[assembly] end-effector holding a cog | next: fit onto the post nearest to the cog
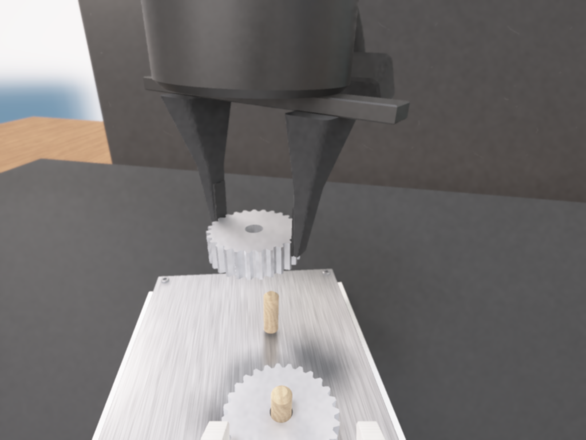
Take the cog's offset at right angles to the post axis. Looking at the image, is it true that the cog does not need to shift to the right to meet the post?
No
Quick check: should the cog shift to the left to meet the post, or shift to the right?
It should shift to the right.
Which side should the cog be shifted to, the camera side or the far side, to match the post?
The camera side, 5.3 mm.
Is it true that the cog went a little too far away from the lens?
Yes
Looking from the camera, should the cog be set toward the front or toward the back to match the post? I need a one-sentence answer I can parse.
It should be set toward the front.
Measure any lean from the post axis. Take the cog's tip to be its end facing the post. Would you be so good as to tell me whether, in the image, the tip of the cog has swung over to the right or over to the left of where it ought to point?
It has swung 1.6° over to the right.
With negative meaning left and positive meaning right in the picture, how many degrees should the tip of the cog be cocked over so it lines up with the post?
-1.6°
